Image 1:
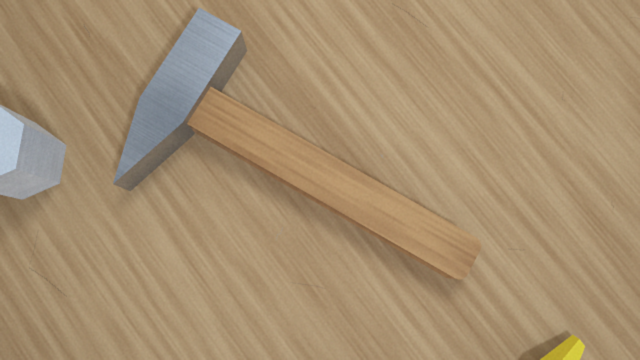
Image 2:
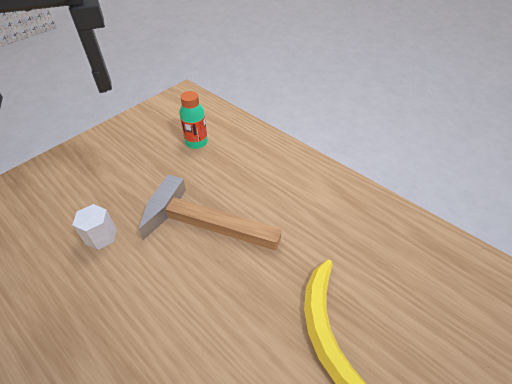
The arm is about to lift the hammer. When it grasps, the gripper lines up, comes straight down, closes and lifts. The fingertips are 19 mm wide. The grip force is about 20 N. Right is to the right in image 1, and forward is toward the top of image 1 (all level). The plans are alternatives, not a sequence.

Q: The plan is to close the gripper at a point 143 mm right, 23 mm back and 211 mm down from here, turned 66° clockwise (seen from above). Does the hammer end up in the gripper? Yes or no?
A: No

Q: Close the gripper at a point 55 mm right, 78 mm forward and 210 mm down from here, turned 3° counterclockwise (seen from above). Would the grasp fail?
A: Yes

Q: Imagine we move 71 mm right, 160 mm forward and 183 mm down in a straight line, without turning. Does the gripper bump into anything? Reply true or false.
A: true

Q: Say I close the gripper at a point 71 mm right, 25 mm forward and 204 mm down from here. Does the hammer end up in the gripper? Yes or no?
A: Yes

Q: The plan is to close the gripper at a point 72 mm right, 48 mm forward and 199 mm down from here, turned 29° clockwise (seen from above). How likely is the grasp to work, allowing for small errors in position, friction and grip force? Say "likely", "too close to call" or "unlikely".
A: likely

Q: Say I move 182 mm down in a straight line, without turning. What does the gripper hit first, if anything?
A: The hexagonal plastic block
